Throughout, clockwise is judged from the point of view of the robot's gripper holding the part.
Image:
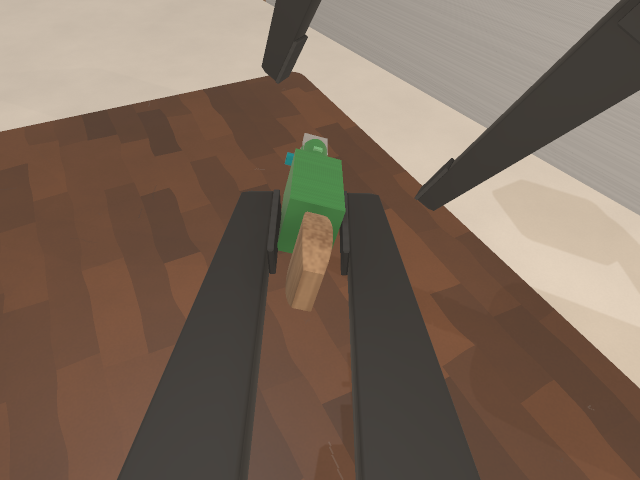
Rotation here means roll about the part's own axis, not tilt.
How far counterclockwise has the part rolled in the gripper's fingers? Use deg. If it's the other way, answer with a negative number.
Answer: -14
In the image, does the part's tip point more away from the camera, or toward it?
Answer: Away
